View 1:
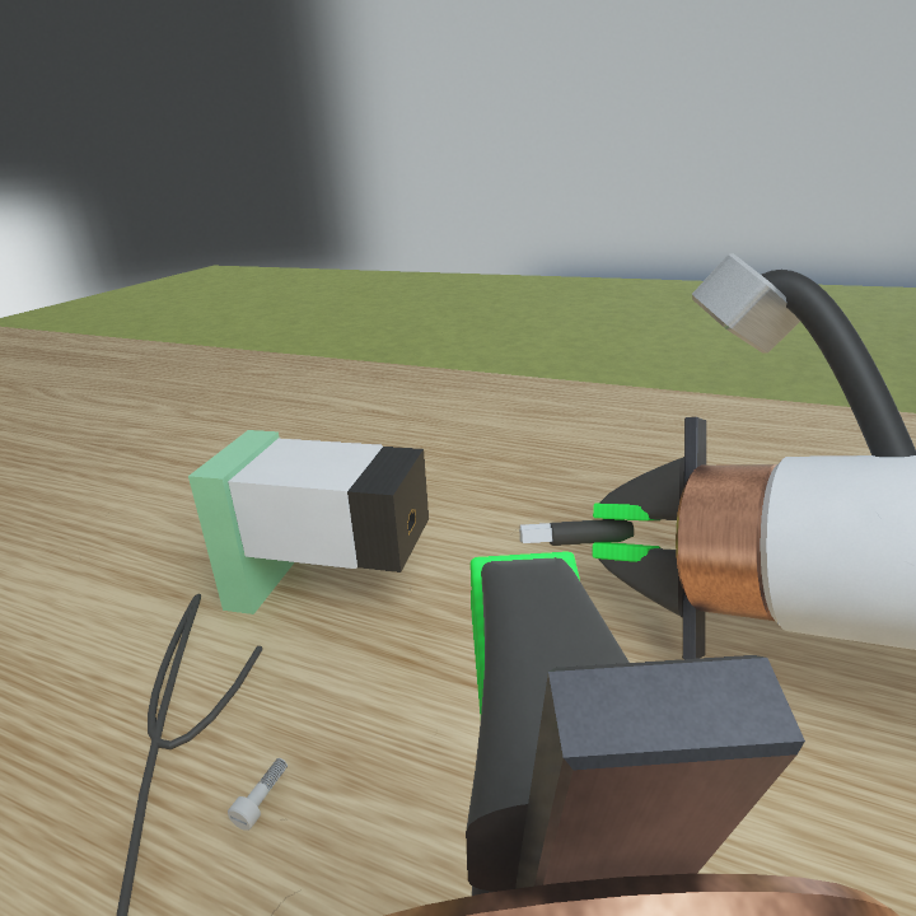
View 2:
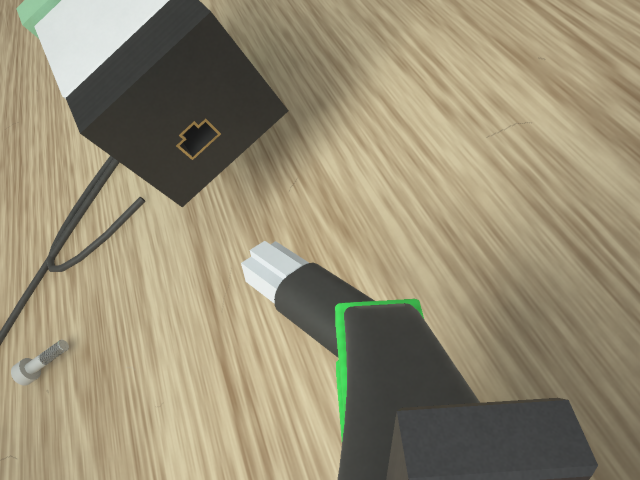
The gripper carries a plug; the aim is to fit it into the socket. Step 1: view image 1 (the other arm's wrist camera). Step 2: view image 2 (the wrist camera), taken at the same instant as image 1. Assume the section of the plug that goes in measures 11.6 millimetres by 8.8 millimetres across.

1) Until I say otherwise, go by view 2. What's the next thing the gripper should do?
Swing the plug's tail end 16° left and 3° away from the camera, pivoting on its tip. Roll it 30° counterclockwise, as seen from its tail end. Move the plug 5 mm right. Then slide it straight in.
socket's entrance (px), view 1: [411, 521]
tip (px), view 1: [520, 536]
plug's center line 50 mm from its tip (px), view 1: [618, 530]
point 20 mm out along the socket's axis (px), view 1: [447, 525]
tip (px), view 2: [260, 260]
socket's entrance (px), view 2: [198, 139]
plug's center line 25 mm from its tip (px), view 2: [324, 306]
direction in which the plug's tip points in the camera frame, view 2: [-0.69, -0.40, 0.60]
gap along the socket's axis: 60 mm
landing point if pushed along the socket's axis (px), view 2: [186, 148]
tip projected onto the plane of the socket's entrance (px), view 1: [408, 525]

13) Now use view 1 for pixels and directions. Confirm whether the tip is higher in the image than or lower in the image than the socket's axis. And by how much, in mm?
lower, 2 mm

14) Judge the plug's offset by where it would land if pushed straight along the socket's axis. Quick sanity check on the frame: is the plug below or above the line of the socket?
Below
